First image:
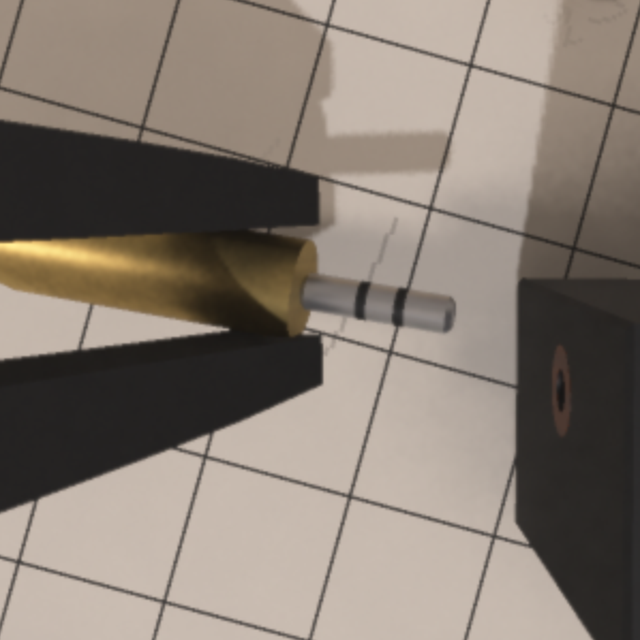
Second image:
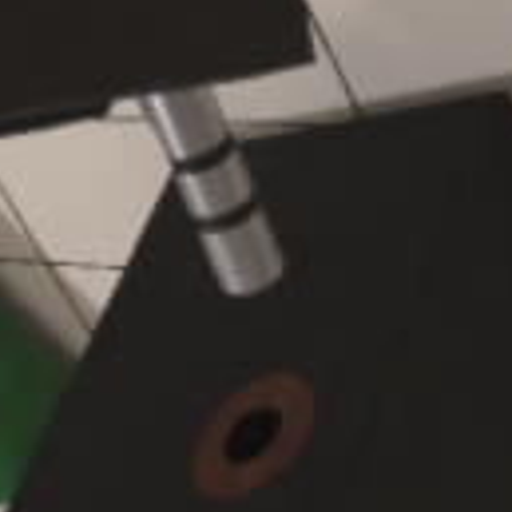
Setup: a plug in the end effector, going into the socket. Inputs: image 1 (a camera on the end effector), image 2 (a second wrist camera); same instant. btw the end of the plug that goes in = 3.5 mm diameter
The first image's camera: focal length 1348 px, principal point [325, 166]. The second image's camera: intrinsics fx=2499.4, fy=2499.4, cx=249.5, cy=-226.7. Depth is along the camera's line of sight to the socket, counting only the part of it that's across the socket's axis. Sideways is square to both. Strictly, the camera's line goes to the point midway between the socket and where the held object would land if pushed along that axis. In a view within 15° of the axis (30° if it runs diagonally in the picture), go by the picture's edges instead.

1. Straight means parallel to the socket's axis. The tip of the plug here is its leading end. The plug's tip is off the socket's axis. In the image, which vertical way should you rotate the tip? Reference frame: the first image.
Up
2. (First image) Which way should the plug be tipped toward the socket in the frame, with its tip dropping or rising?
rising
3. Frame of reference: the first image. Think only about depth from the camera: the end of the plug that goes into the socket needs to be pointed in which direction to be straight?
Away from the camera
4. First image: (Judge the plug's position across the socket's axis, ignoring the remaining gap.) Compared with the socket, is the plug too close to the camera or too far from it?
Too far
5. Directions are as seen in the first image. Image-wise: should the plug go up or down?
Down
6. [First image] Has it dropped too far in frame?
No
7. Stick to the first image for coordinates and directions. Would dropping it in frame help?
Yes
